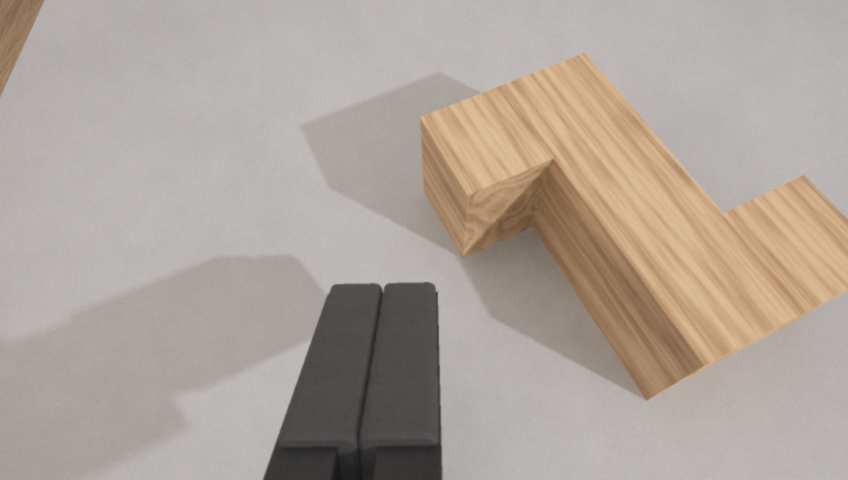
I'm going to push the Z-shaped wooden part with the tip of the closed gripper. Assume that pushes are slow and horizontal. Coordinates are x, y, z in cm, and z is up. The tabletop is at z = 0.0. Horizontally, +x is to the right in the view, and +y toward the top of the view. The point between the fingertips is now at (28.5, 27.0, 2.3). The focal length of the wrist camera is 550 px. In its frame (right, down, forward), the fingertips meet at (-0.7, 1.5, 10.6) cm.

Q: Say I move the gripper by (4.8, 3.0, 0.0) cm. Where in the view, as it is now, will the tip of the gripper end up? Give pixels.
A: (613, 183)

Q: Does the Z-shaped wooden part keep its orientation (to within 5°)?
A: No.

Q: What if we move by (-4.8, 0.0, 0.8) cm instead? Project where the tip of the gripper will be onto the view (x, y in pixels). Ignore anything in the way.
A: (117, 304)

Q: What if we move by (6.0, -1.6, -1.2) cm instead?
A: (694, 411)

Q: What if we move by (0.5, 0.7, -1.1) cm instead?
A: (413, 303)

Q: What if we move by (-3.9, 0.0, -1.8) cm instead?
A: (219, 345)

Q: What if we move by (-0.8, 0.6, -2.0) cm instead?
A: (357, 321)
